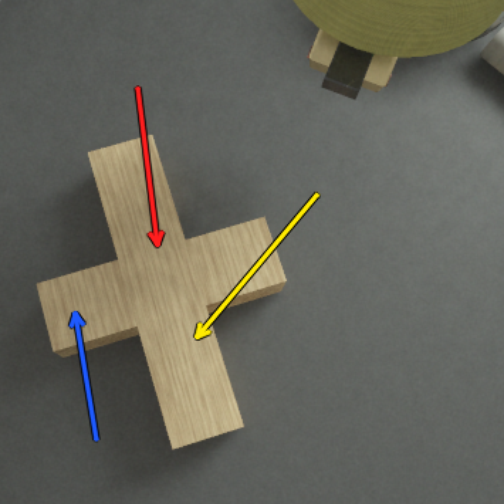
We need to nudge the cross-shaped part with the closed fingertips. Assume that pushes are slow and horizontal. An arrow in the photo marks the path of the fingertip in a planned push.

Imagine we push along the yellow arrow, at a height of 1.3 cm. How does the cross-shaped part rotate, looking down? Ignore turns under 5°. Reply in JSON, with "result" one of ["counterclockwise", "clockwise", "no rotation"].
{"result": "clockwise"}
